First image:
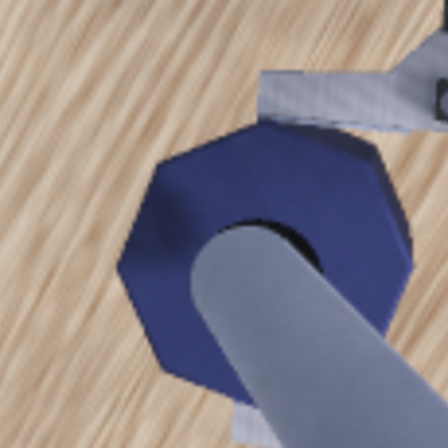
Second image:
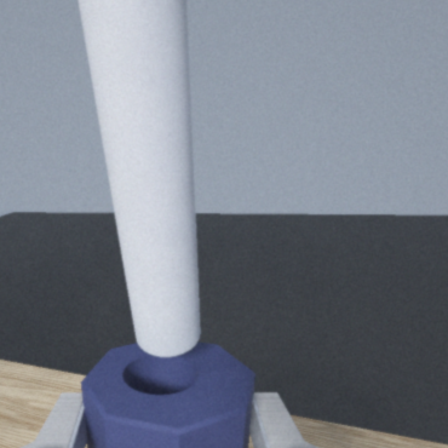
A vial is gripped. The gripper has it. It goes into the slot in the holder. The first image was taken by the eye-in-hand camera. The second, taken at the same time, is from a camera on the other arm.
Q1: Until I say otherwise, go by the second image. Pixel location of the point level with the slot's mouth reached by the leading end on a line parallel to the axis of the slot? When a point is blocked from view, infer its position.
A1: (168, 370)
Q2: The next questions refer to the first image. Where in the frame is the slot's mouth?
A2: (259, 283)
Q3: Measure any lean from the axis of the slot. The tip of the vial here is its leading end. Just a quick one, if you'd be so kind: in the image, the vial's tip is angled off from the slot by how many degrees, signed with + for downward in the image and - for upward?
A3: -6°
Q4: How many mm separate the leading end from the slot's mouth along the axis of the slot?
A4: 10.8 mm
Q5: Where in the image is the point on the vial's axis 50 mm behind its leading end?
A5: (322, 376)
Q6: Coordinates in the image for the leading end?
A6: (245, 278)
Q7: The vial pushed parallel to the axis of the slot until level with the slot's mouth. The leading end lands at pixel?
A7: (252, 269)
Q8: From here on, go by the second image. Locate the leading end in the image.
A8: (168, 335)
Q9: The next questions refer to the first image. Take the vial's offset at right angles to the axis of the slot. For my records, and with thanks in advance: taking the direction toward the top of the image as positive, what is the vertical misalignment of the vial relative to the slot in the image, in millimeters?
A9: +2.3 mm
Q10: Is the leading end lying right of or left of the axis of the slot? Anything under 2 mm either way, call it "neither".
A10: neither
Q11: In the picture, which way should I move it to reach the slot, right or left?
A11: right
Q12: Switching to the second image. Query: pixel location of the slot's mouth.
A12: (160, 373)
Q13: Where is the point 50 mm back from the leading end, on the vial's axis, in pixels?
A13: (148, 148)
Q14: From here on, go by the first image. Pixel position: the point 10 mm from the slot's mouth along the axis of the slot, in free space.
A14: (252, 292)
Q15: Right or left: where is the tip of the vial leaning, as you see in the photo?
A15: left
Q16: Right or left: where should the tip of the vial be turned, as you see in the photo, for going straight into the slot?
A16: right
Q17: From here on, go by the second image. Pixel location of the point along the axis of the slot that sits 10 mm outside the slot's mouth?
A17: (160, 340)
